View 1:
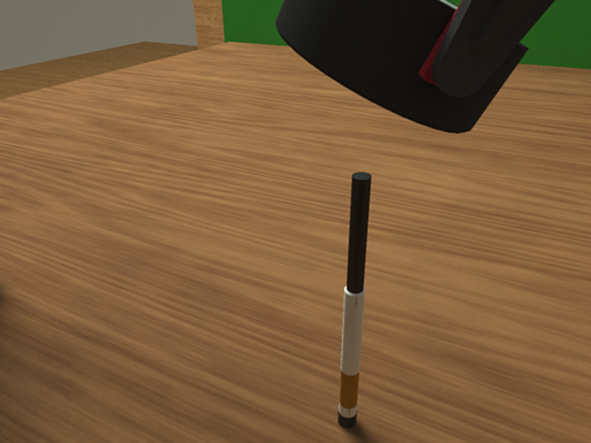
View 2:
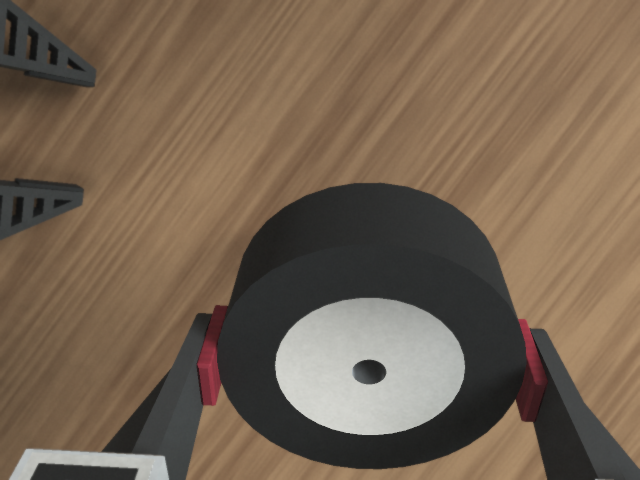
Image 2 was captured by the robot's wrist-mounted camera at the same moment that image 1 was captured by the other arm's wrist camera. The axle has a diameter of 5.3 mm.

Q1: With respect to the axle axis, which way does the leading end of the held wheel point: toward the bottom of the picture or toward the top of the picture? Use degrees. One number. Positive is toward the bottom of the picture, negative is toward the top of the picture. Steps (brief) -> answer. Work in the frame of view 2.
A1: Leading end at (367, 297)
10 mm back along its center line: (368, 332)
If it were straight, that would be at (377, 311)
The difference has a component of 22.8 px toward the bottom of the picture
At about 5.48 px/mm, that's 22.8 / 5.48 = 4.2 mm
Its tail end leans asin(4.2 / 10) = 25° that way, so its leading end points toward the top of the picture
So: -25

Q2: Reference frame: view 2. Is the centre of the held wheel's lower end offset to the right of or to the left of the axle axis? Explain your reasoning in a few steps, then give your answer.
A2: Leading end at (367, 297), axle at (372, 271)
Gap along the axis ≈ 28.0 mm
Pushed straight on, it lands at (347, 270)
Its miss has a component of 25.0 px left
Scale that way ≈ 4.15 px/mm
Offset = 25.0 / 4.15 = 6.0 mm
So: left

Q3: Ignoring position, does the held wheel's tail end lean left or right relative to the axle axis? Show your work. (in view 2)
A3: Leading end at (367, 297)
10 mm back along its center line: (368, 332)
If it were straight, that would be at (377, 311)
The difference has a component of 7.7 px left
At about 5.58 px/mm, that's 7.7 / 5.58 = 1.4 mm
Its tail end leans asin(1.4 / 10) = 8° that way, so its leading end points right
So: left

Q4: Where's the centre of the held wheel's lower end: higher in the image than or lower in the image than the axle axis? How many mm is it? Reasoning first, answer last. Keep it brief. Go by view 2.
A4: Leading end at (367, 297), axle at (372, 271)
Gap along the axis ≈ 28.0 mm
Pushed straight on, it lands at (347, 270)
Its miss has a component of 1.5 px toward the top of the picture
Scale that way ≈ 4.12 px/mm
Offset = 1.5 / 4.12 = 0.4 mm
So: higher, 0.4 mm
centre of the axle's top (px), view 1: (361, 175)
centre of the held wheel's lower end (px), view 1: (374, 74)
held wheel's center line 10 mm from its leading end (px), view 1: (397, 32)
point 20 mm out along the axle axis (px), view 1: (366, 101)
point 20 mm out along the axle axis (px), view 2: (390, 289)
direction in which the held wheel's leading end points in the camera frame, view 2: [0.05, -0.55, 0.84]
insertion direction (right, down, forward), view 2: [-0.10, -0.15, 0.98]
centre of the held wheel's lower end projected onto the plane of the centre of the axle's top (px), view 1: (366, 185)
